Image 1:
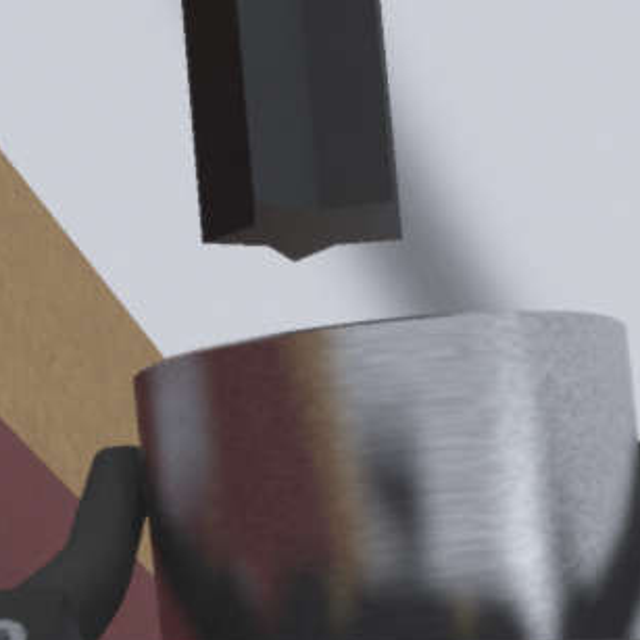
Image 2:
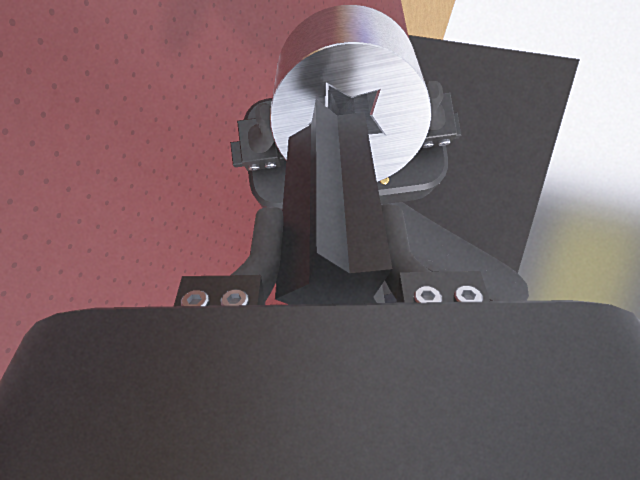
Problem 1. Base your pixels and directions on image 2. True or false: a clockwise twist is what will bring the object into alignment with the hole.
False
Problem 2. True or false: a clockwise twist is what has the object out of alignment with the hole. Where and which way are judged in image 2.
True
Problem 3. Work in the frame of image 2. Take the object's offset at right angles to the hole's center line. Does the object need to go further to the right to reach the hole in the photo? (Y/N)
Y
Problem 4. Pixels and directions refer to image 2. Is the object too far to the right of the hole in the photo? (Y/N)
N
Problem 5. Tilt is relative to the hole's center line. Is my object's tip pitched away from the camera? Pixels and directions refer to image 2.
Yes.
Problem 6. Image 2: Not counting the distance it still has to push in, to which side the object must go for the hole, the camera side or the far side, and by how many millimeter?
To the far side, 4 mm.
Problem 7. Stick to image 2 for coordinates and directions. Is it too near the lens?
Yes
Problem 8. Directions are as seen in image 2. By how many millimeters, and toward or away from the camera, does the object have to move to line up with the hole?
4 mm away from the camera.
